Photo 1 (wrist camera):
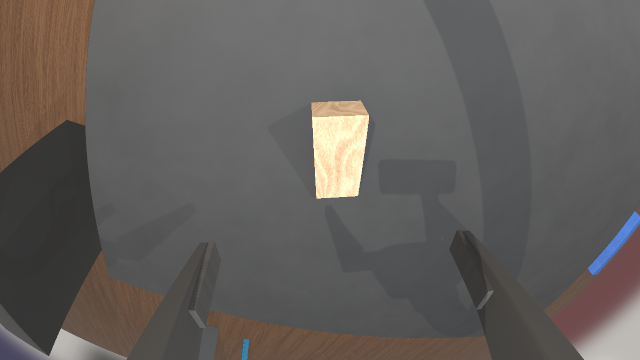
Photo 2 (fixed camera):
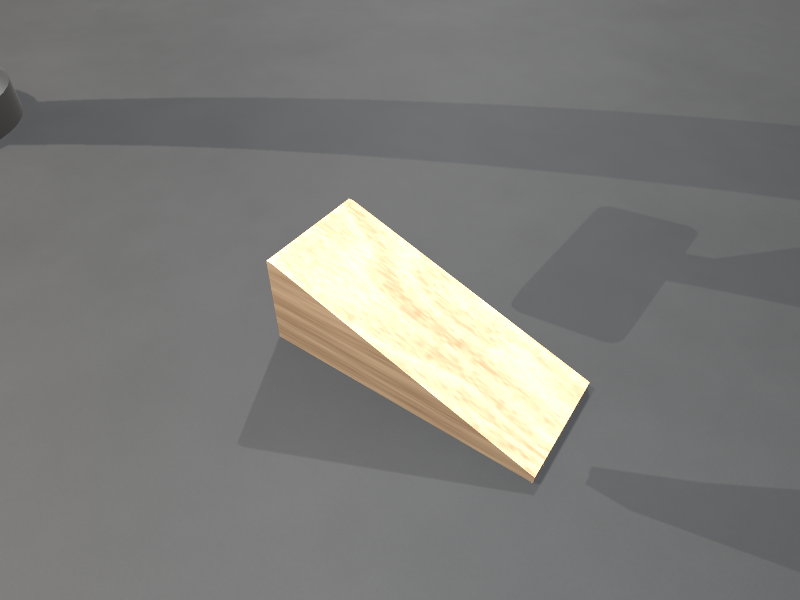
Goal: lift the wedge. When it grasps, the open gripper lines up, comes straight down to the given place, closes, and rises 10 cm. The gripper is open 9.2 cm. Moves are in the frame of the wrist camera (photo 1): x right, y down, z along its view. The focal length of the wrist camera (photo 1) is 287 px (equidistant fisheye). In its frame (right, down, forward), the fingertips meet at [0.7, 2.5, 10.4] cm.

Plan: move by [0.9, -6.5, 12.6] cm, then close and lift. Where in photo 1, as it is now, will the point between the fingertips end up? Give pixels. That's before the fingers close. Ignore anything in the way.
[339, 131]

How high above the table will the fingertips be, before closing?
1.5 cm

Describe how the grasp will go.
It's held firmly, and lifts cleanly.
